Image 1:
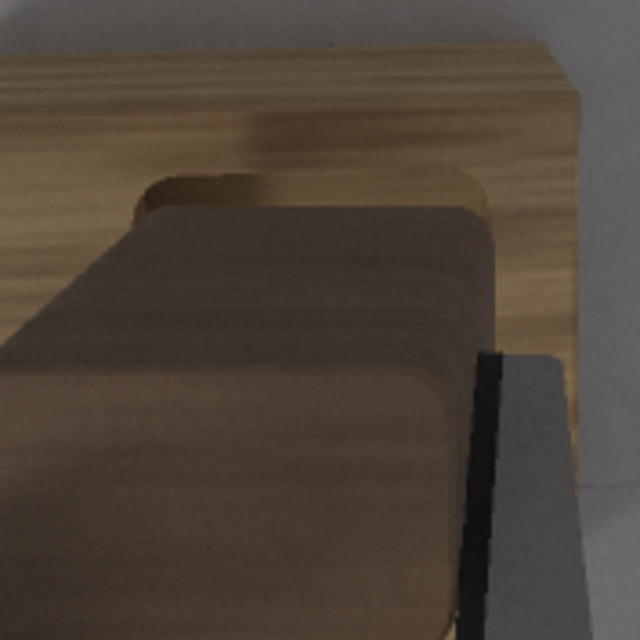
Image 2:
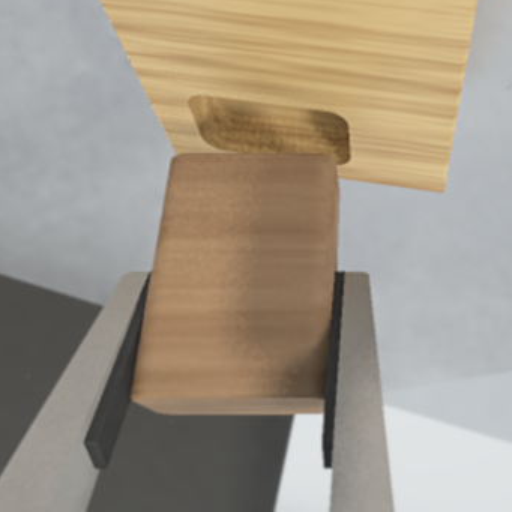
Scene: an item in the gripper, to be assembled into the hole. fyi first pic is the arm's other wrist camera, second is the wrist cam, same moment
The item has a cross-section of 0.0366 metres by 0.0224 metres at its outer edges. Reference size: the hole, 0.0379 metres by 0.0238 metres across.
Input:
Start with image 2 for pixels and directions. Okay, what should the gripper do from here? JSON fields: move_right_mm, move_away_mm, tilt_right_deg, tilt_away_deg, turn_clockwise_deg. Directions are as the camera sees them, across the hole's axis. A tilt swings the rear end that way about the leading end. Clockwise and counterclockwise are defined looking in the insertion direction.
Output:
{"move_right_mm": 0.1, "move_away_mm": -0.3, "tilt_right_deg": -9, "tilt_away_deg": 0, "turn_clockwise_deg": 0}
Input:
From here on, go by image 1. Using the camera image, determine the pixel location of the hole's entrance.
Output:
x=315, y=277
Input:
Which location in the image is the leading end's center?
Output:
x=316, y=312
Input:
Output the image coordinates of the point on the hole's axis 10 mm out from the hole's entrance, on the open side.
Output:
x=314, y=307
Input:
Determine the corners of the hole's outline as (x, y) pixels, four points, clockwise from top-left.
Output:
x=130, y=177, x=488, y=165, x=490, y=371, x=141, y=390
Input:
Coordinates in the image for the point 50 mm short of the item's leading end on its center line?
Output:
x=202, y=515
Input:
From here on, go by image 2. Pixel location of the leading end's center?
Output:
x=259, y=175
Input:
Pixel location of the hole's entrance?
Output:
x=271, y=131
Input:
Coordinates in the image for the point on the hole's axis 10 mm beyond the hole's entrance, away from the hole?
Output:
x=261, y=167
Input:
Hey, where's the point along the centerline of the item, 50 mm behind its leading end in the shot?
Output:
x=236, y=404
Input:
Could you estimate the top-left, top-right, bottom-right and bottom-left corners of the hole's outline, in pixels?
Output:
x=183, y=92, x=348, y=113, x=351, y=167, x=205, y=147
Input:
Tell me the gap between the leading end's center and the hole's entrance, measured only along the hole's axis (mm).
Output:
11.9 mm
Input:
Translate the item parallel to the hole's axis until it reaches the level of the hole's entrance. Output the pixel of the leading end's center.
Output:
x=271, y=132
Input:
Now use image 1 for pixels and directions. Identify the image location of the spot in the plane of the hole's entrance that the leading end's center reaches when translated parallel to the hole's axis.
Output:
x=317, y=275
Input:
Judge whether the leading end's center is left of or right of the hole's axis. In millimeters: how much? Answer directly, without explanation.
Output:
Right, 0.2 mm
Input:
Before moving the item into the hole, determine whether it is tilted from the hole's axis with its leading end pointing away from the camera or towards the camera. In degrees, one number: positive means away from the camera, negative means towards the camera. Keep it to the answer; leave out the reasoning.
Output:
2
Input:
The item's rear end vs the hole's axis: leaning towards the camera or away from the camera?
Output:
Towards
